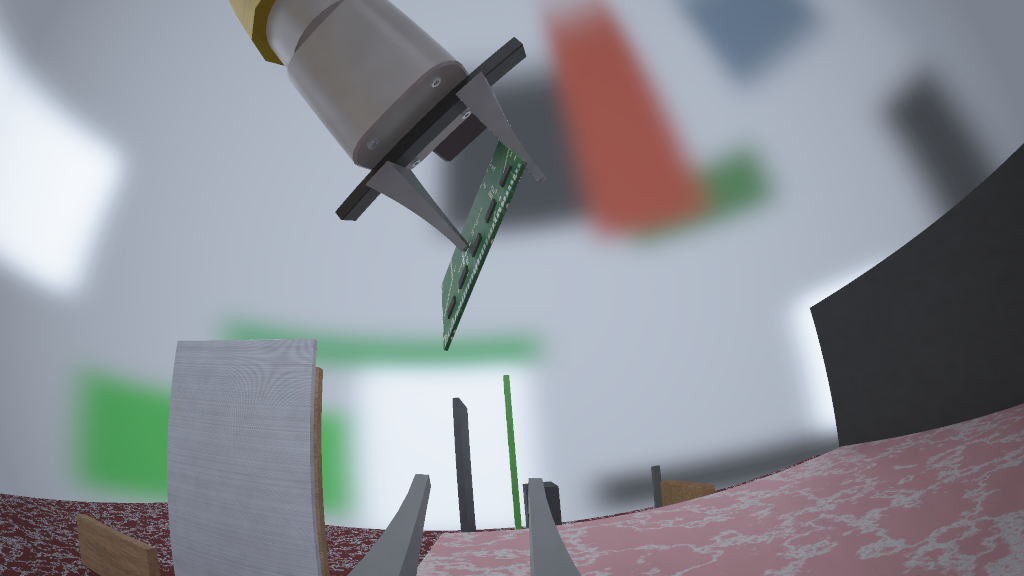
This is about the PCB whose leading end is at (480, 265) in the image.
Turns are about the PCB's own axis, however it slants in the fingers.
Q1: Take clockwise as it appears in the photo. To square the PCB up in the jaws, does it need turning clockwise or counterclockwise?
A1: Clockwise
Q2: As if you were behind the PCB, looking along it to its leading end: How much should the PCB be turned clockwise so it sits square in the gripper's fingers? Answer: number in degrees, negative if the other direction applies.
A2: -25
